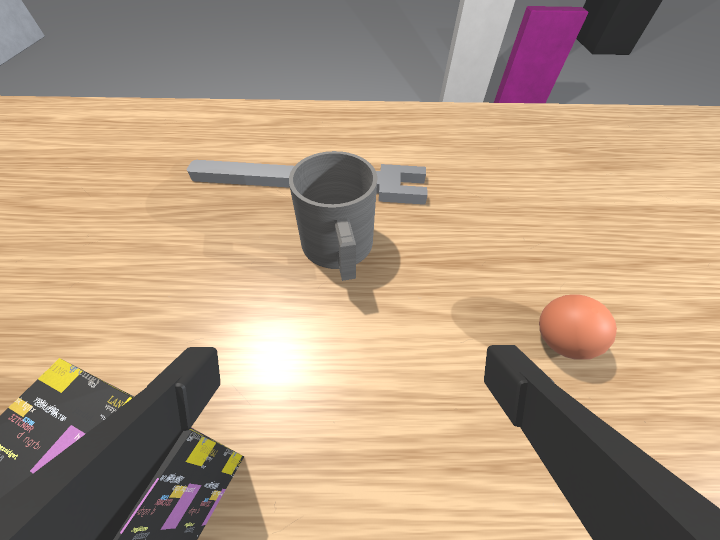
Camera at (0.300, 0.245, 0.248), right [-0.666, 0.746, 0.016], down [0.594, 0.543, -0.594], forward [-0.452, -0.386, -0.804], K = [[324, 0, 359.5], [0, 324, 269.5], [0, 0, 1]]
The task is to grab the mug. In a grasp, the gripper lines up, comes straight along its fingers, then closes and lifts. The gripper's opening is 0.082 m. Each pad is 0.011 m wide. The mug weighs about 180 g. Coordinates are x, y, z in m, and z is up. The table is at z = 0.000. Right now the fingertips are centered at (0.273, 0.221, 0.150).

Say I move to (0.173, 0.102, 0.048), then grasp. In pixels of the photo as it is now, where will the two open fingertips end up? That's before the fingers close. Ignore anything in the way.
(281, 229) and (378, 229)

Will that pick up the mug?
Yes

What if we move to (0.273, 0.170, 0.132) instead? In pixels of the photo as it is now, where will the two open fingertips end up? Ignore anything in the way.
(162, 300) and (361, 299)

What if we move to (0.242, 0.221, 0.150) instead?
(297, 300) and (528, 299)

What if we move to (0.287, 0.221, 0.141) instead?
(190, 408) and (454, 405)

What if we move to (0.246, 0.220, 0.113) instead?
(299, 349) and (485, 348)

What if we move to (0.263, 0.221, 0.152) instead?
(246, 338) and (504, 336)

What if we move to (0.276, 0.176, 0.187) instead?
(64, 209) and (374, 210)

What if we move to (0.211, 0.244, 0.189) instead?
(421, 202) and (717, 203)

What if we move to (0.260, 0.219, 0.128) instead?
(264, 357) and (477, 356)
